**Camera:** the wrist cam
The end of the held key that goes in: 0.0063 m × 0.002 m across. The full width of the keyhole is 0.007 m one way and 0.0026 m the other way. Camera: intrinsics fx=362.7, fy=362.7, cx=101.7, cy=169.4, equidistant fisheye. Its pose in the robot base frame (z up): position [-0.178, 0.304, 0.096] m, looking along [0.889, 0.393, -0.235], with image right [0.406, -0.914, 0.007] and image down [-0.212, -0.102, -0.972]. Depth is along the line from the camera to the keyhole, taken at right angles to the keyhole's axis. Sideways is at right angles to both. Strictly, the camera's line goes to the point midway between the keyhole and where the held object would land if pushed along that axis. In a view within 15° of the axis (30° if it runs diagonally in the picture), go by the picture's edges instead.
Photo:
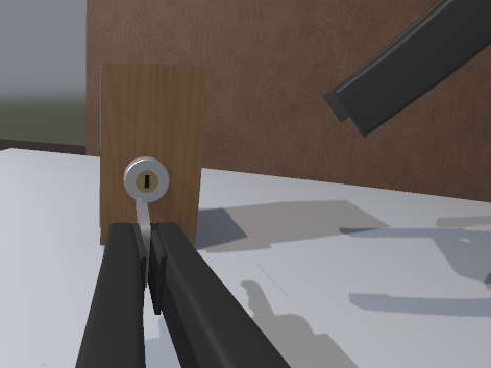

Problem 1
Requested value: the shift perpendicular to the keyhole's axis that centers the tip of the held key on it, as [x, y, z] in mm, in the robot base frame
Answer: [3.2, -7.2, 0.3]
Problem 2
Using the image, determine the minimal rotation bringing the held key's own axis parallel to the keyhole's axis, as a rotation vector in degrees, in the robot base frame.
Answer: [-1, 2, 3]
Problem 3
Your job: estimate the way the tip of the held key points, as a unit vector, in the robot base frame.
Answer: [0.93, 0.35, 0.04]
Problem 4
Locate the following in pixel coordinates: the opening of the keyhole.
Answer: (147, 181)
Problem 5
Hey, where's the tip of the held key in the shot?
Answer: (138, 201)
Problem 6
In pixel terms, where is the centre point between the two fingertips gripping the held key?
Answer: (142, 250)
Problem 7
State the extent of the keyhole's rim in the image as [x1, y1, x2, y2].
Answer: [144, 175, 149, 187]
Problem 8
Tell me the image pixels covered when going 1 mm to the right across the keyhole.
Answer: 1.9
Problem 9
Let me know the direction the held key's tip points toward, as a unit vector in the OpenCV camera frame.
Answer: [0.06, -0.27, 0.96]
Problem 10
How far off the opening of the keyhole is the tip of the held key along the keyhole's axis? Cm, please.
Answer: 3.2 cm
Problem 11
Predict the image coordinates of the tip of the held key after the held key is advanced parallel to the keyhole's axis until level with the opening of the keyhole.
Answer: (132, 182)
